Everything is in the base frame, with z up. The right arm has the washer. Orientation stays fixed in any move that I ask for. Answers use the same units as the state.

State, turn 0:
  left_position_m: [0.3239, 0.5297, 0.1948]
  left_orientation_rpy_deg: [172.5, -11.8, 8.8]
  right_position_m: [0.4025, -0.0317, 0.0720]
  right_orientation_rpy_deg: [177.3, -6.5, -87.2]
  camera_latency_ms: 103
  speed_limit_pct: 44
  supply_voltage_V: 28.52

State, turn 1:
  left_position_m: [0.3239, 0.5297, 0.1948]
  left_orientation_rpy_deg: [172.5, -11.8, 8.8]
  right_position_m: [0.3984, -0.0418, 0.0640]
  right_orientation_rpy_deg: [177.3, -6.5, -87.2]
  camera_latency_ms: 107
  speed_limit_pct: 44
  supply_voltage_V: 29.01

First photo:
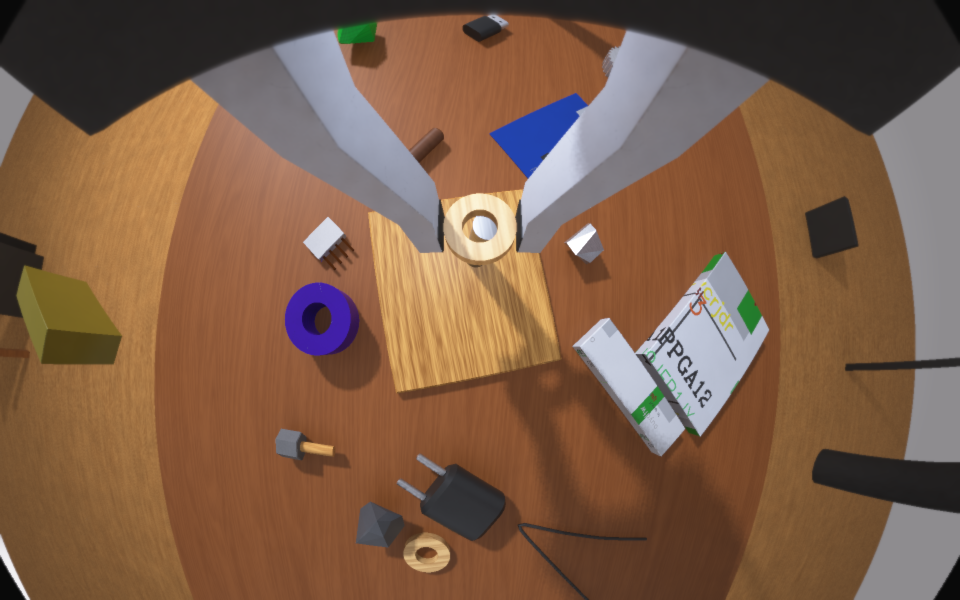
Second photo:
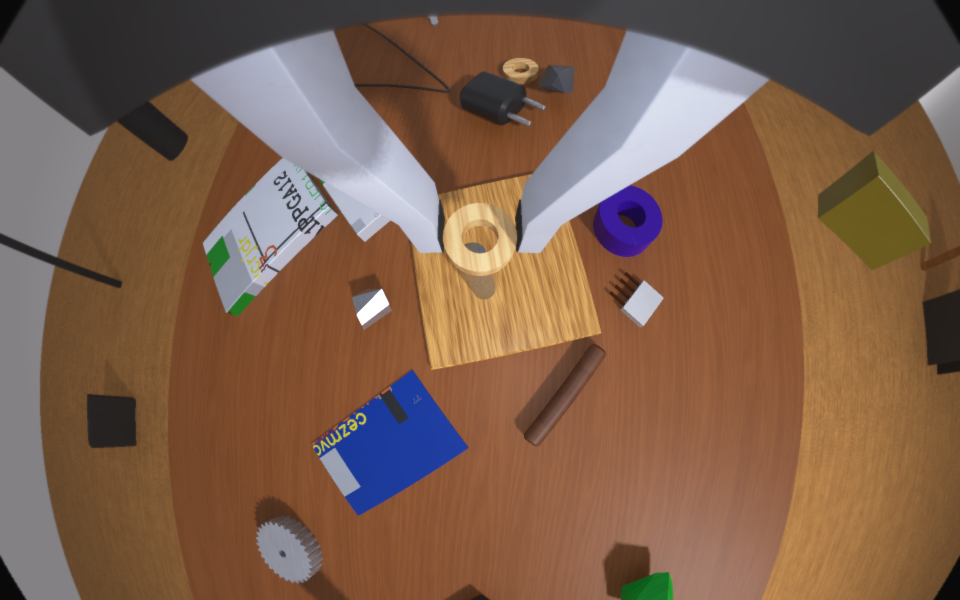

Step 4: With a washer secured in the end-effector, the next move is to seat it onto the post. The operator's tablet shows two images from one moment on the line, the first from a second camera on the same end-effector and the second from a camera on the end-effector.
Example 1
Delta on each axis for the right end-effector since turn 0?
[-0.0041, -0.0101, -0.0080]
